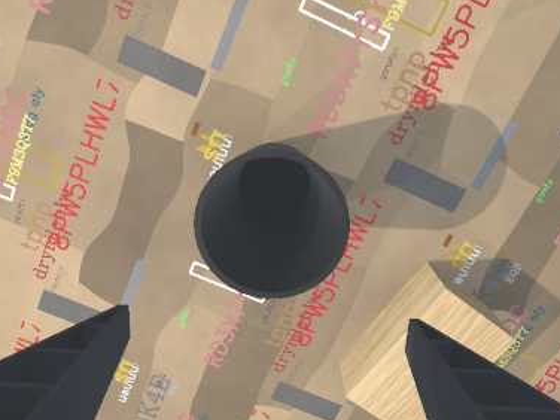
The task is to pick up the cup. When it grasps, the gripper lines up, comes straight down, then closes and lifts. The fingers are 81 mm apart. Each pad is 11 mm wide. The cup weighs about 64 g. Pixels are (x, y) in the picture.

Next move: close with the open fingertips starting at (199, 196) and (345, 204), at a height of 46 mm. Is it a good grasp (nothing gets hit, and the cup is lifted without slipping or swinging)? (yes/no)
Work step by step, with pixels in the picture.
Way in: clear.
The fingers overlap it by 50 mm from their tips.
Width at the pads: 72 mm
Once gripped, the pads press on it head-on.
Weight: about 64 g
Center of mass: (273, 201), 1 mm horizontally from the middle of where it's gripped
The pads can hold that.
Answer: yes
